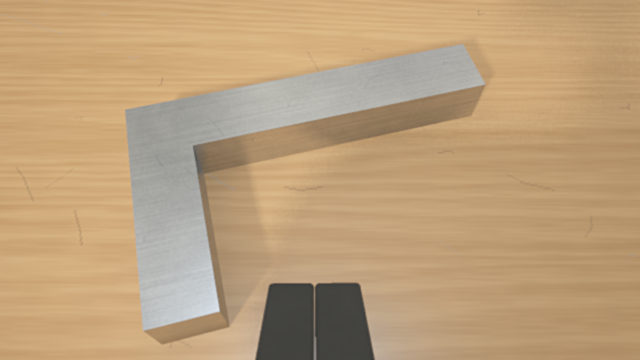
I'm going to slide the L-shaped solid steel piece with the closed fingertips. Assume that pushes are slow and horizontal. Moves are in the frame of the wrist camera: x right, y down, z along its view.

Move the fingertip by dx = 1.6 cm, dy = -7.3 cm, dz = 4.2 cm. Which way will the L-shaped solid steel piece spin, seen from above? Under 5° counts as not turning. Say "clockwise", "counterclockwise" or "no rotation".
counterclockwise
